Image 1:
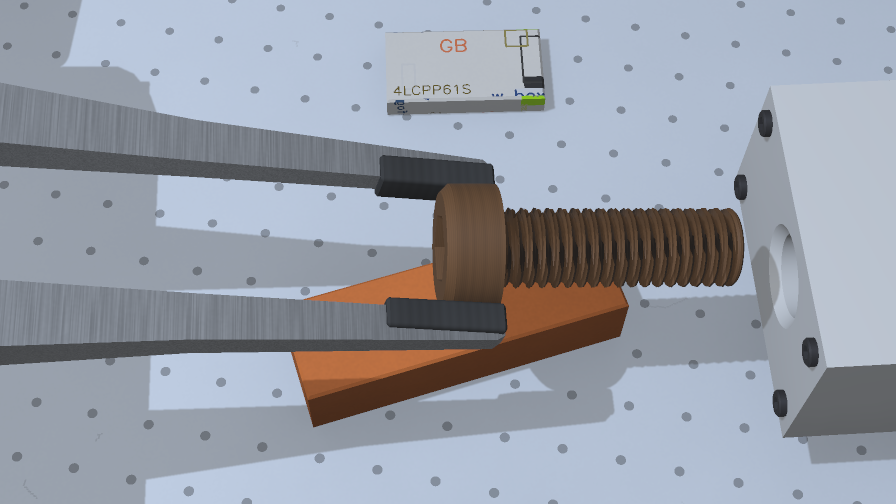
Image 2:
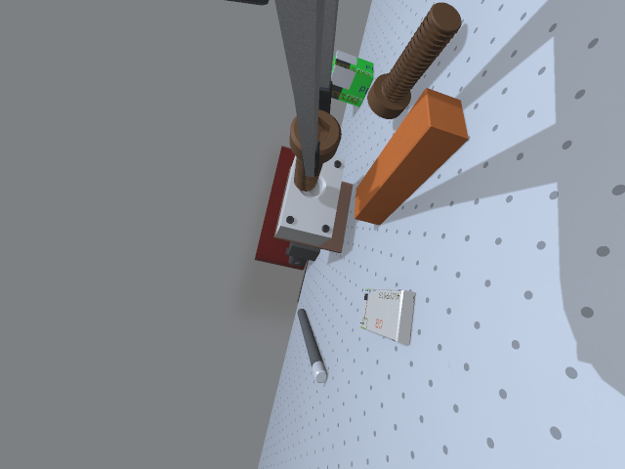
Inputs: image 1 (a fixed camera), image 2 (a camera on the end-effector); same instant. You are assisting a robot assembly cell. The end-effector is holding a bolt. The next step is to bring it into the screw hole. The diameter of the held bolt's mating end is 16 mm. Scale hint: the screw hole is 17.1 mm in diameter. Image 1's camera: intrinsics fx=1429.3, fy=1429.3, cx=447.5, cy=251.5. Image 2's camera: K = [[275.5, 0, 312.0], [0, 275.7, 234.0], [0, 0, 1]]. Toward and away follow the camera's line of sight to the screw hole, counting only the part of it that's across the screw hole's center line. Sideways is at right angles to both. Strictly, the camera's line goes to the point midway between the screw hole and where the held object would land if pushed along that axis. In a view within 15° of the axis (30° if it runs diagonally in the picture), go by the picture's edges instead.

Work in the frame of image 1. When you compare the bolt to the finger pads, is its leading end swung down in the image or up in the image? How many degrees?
0 degrees

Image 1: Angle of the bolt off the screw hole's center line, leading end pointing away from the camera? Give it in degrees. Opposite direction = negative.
6

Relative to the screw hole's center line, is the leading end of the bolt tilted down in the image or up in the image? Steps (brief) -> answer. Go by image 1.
Leading end at [731, 247]
50 mm back along its center line: [481, 248]
If it were straight, that would be at [479, 260]
The difference has a component of 11.4 px up in the image
At about 5.14 px/mm, that's 11.4 / 5.14 = 2.2 mm
Its tail end leans asin(2.2 / 50) = 3° that way, so its leading end points down in the image
=> down

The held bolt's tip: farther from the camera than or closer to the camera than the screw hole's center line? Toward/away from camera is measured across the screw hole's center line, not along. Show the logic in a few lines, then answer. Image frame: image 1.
Image 1: leading end at [731, 247], screw hole at [783, 276]
Image 2: leading end at [305, 180], screw hole at [312, 184]
Let g be the gap along the axis, d the offset away from image 1's camera, and s the offset downward in image 1
s ≈ -6.3 mm
In image 1 it looks 9.6 mm out along the axis: 0.96 g + 0.27 d = 9.6
In image 2 it looks -5.1 mm across the axis (right is positive): 0.99 d + 0.16 s = -5.1
Solving: g = 11.2 mm, d = -4.1 mm
=> closer
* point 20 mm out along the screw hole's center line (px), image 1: [684, 281]
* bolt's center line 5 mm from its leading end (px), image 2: [306, 177]
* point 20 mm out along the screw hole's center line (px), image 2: [318, 173]
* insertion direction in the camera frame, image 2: [-0.22, 0.20, 0.96]
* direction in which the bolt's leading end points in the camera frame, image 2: [-0.12, 0.23, 0.97]
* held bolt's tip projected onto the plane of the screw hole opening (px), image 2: [302, 186]
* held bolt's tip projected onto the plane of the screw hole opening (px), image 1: [787, 244]
